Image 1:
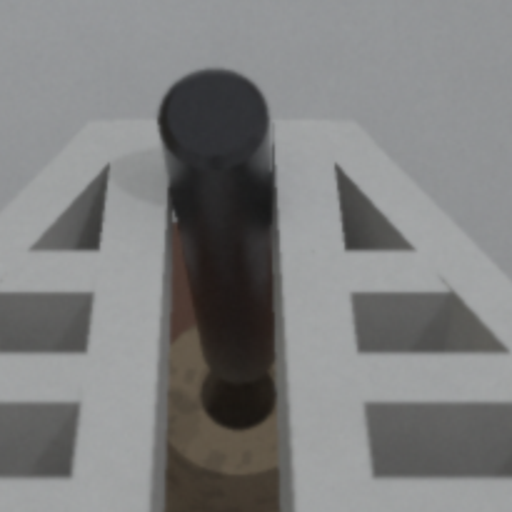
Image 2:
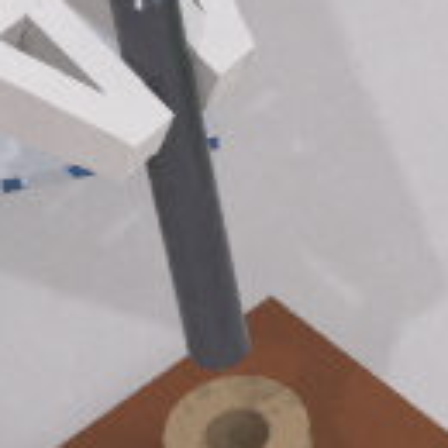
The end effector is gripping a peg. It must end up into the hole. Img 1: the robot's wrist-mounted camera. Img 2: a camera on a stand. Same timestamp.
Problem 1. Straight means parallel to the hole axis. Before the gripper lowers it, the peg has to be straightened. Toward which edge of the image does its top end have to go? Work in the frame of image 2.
Right
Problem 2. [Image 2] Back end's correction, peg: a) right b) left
a
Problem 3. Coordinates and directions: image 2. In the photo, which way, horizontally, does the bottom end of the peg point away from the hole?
Right
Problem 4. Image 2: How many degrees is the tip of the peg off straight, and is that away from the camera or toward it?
6°, toward the camera
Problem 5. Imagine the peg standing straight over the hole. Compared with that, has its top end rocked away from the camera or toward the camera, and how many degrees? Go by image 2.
Away from the camera, 6 degrees.
